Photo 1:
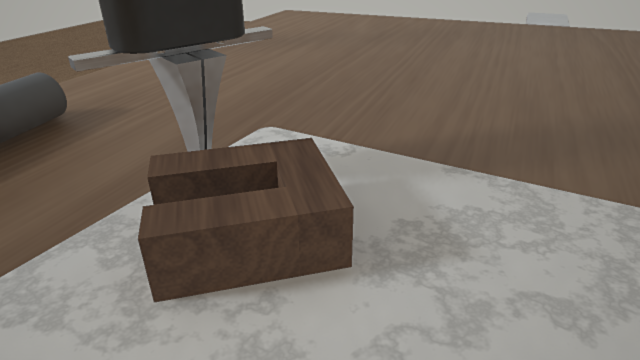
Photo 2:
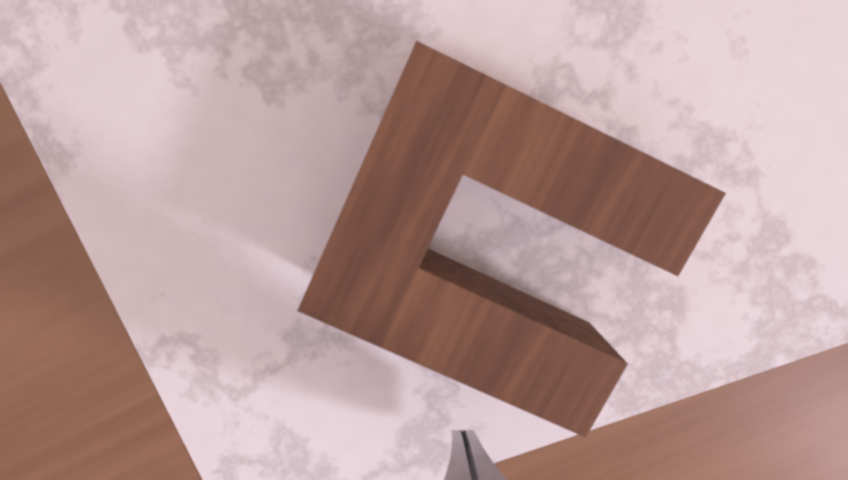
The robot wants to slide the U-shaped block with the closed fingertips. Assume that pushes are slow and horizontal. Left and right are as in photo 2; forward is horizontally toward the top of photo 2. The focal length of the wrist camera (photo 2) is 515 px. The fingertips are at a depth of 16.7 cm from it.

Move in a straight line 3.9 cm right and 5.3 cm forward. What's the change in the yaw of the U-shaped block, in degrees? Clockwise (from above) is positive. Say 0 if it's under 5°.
-37

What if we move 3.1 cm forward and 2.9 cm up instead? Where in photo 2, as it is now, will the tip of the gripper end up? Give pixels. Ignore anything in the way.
(471, 408)

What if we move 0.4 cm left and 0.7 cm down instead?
(448, 439)
